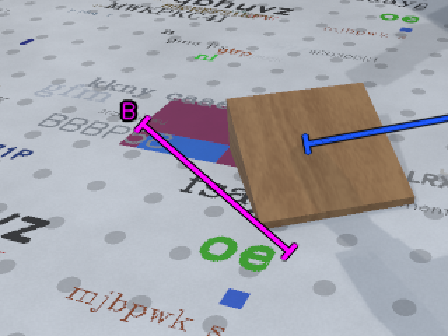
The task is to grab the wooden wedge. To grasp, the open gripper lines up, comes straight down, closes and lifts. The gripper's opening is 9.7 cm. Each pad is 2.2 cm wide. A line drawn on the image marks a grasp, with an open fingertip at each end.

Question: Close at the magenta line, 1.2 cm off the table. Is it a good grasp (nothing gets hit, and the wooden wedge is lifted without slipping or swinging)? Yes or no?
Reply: No
